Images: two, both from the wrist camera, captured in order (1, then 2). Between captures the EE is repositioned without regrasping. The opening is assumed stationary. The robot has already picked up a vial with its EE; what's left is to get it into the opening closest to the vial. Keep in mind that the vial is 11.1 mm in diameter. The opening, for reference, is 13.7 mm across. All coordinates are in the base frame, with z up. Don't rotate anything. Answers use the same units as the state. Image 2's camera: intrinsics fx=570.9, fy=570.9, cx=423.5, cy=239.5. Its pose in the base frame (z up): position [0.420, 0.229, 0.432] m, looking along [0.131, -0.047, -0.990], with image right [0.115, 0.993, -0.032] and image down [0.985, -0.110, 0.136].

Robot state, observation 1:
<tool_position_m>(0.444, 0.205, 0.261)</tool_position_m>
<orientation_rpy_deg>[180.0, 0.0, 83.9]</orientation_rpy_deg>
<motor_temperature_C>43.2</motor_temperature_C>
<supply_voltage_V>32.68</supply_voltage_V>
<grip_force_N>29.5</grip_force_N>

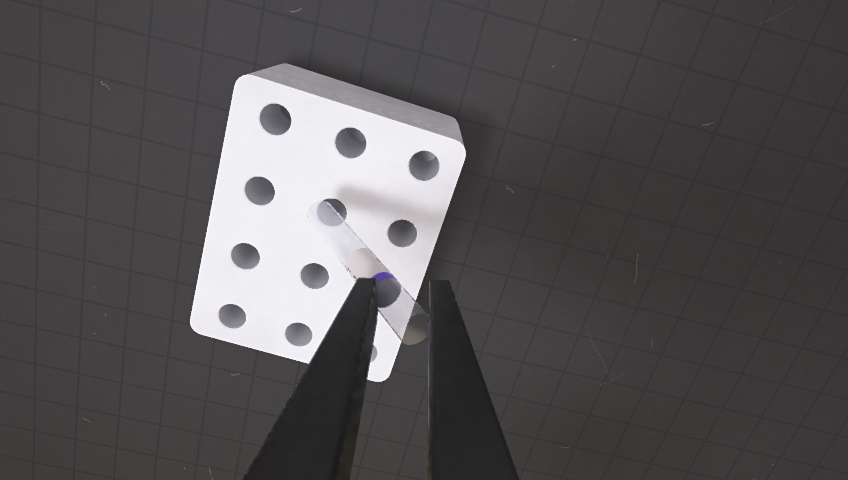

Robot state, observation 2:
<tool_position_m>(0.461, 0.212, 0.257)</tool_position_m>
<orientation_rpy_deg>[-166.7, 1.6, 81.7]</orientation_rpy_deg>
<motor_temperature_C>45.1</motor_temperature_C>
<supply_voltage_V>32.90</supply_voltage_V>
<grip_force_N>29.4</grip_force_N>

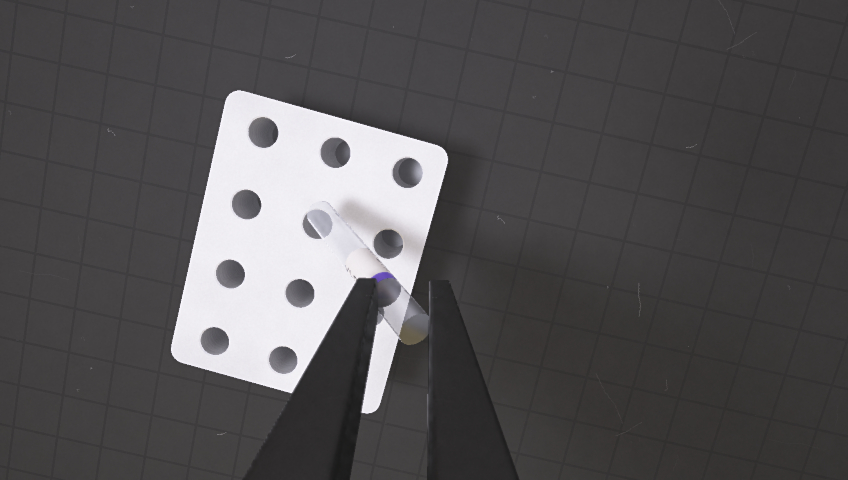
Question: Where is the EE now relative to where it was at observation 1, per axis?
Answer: (0.017, 0.007, -0.004)

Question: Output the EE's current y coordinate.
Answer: 0.212
